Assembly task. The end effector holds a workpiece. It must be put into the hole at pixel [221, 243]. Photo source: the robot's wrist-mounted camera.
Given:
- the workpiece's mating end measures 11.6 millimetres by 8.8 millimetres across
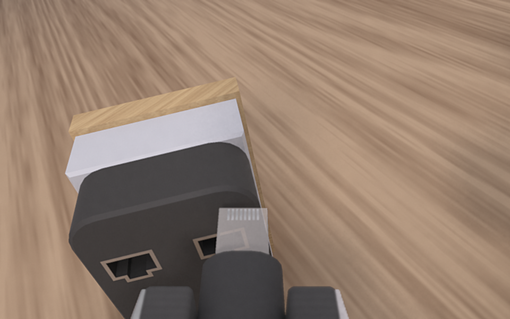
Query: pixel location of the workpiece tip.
[243, 216]
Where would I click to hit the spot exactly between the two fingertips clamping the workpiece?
[241, 317]
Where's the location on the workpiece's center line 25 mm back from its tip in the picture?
[241, 310]
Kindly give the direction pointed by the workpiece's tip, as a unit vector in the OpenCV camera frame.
[0.00, -0.65, 0.76]
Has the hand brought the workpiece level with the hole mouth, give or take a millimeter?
no
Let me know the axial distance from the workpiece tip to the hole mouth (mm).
5.1 mm
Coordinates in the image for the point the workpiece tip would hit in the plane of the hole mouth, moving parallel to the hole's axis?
[240, 201]
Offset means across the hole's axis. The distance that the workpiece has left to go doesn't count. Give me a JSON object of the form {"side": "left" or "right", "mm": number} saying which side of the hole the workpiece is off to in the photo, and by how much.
{"side": "right", "mm": 6.7}
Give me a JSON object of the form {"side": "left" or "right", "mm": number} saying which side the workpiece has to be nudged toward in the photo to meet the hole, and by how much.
{"side": "left", "mm": 6.7}
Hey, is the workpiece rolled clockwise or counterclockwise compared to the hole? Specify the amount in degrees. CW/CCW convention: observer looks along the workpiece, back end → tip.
clockwise, 10°
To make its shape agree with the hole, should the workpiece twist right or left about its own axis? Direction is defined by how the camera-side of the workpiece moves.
left
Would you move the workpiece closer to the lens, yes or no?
No
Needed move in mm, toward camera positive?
-15.2 mm
